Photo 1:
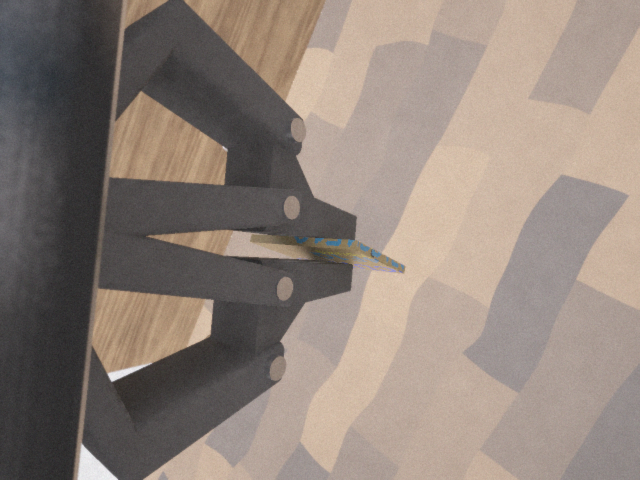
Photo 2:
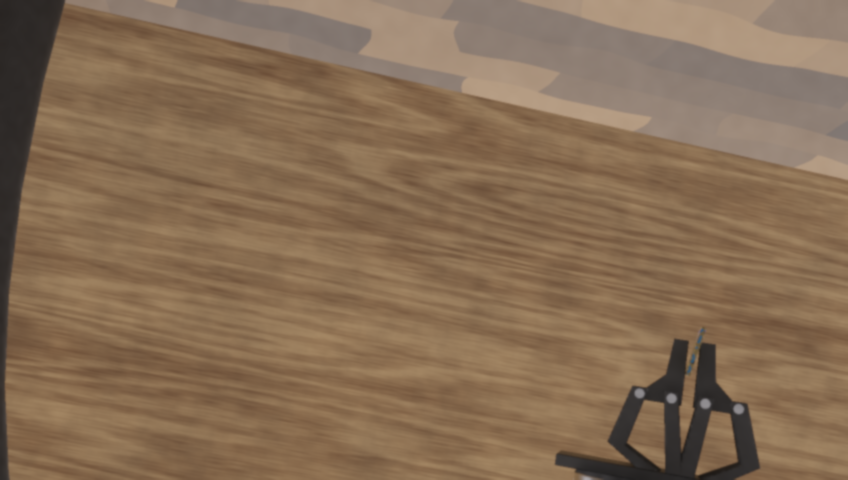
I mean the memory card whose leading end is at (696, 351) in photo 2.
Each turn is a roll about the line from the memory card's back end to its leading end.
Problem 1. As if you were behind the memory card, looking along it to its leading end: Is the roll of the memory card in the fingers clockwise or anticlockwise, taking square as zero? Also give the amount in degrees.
11° anticlockwise
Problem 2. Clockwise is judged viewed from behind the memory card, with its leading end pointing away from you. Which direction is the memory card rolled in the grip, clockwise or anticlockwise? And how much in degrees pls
11° anticlockwise
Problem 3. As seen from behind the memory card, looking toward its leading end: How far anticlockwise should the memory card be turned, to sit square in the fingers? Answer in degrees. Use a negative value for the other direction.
-11
